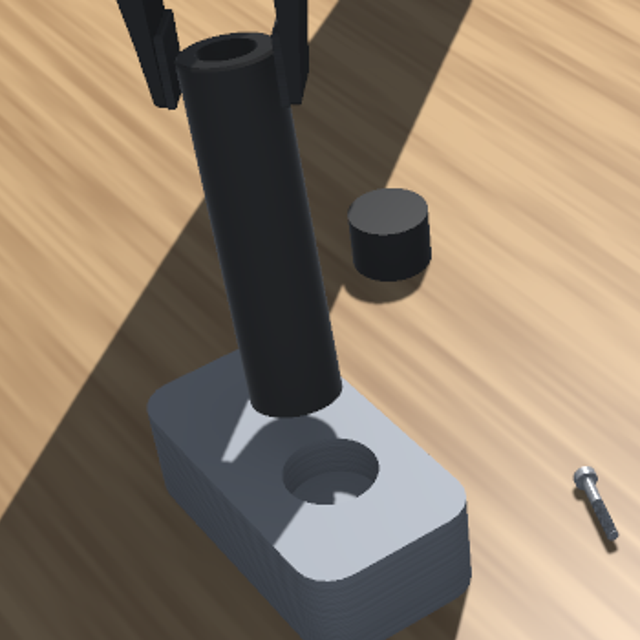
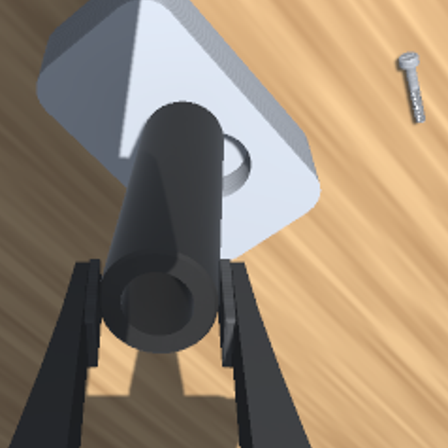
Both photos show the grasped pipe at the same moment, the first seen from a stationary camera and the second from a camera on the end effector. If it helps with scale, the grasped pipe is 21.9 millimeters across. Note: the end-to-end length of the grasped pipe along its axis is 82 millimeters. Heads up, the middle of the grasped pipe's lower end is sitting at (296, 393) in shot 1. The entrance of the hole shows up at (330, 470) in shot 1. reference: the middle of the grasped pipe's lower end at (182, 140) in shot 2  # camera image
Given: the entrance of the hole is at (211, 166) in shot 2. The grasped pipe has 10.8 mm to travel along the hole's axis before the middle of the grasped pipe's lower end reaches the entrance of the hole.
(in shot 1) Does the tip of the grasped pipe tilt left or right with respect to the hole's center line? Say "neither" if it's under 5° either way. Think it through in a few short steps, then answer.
Tip at (296, 393)
50 mm back along its center line: (256, 195)
If it were straight, that would be at (267, 214)
The difference has a component of 9.1 px left
At about 4.65 px/mm, that's 9.1 / 4.65 = 2.0 mm
Its tail end leans asin(2.0 / 50) = 2° that way, so its tip points right
Answer: neither
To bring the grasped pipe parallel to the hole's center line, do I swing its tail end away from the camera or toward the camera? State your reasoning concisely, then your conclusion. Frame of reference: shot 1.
Tip at (296, 393)
50 mm back along its center line: (256, 195)
If it were straight, that would be at (267, 214)
The difference has a component of 24.0 px away from the camera
At about 2.62 px/mm, that's 24.0 / 2.62 = 9.2 mm
Its tail end leans asin(9.2 / 50) = 11° that way, so its tip points toward the camera
Answer: Toward
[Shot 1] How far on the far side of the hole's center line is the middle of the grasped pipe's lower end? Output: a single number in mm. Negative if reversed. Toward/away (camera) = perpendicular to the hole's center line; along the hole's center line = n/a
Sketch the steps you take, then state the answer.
Shot 1: tip at (296, 393), hole at (330, 470)
Shot 2: tip at (182, 140), hole at (211, 166)
Let g be the gap along the axis, d the offset away from shot 1's camera, and s the offset to the right in shot 1
s ≈ -5.1 mm
In shot 1 it looks 19.1 mm out along the axis: 0.74 g + 0.68 d + 0.01 s = 19.1
In shot 2 it looks -7.5 mm out along the axis: 0.54 g - 0.84 d - 0.1 s = -7.5
Solving: g = 10.8 mm, d = 16.5 mm
Answer: +16.5
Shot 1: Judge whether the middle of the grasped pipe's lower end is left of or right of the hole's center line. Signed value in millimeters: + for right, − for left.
-5.1
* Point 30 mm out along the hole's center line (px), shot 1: (315, 371)
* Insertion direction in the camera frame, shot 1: [0.08, 0.70, 0.71]
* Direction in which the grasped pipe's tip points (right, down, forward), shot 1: [0.14, 0.81, 0.57]
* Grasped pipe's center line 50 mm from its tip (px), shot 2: (170, 224)
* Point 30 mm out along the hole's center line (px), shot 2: (217, 229)
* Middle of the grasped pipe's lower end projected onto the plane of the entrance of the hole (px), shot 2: (182, 120)
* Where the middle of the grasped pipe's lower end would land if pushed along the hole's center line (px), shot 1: (302, 427)
